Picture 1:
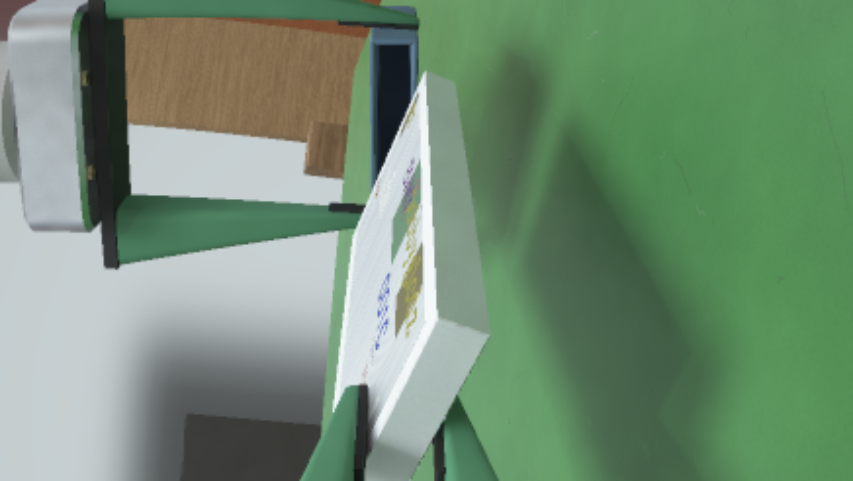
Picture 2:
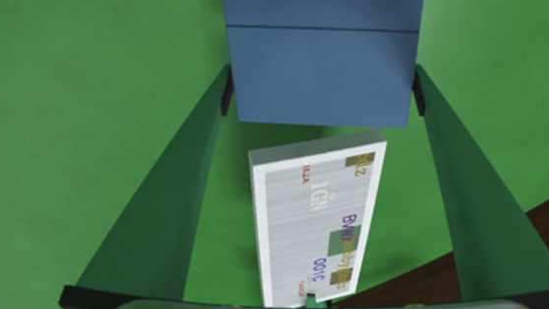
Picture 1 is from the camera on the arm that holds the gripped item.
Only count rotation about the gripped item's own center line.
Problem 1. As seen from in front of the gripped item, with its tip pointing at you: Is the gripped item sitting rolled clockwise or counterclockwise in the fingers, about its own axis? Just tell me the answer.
Counterclockwise

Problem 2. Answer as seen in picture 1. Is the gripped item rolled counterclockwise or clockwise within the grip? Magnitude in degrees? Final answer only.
21.8° clockwise

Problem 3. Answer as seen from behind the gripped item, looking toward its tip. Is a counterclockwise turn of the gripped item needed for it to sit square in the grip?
Yes

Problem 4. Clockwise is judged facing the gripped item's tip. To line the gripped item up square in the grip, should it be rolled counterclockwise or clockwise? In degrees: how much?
21.8° clockwise
